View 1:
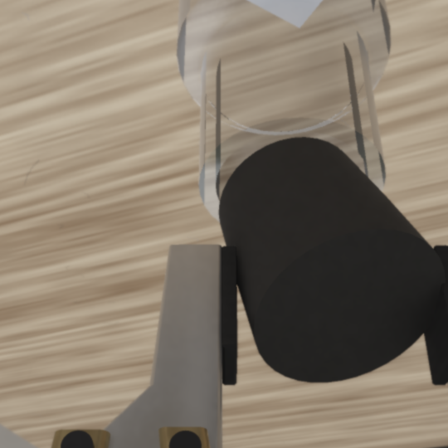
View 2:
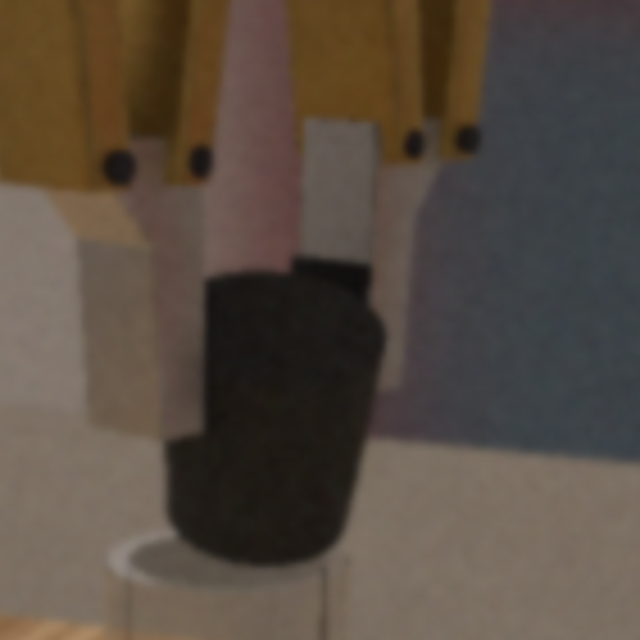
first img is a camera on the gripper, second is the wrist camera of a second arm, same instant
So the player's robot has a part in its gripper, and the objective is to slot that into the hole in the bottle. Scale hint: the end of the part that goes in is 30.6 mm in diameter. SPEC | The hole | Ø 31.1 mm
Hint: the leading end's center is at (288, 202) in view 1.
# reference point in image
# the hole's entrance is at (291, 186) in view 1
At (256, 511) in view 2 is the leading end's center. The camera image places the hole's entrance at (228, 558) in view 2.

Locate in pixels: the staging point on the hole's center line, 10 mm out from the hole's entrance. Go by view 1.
(293, 224)

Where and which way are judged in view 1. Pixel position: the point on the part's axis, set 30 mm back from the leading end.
(344, 301)

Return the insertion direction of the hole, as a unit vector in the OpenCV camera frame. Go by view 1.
[0.01, -0.84, 0.54]

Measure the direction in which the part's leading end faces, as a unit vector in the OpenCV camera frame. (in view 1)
[-0.22, -0.63, 0.74]

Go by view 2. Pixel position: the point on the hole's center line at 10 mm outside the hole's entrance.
(229, 496)

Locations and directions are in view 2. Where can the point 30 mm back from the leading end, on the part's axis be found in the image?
(273, 343)

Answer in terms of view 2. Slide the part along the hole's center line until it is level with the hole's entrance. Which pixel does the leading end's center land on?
(255, 562)

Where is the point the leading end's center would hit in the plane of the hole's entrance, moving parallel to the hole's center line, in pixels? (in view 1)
(286, 170)

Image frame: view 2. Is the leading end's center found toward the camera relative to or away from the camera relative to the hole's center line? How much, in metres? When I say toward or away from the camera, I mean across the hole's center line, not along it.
toward, 0.0020 m

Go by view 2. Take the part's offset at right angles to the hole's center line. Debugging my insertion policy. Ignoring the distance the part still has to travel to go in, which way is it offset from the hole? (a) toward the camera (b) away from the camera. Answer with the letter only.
a

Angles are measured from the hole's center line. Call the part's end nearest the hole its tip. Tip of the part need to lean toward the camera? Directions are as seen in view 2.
Yes

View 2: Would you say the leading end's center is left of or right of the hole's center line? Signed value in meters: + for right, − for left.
0.0043

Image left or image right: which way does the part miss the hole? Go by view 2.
Image right

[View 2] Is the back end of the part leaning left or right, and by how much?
Right, 4°

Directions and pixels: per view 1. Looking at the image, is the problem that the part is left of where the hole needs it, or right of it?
It's left of it.

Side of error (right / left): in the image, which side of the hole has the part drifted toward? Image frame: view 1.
Left

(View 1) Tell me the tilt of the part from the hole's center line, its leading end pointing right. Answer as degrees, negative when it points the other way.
-16
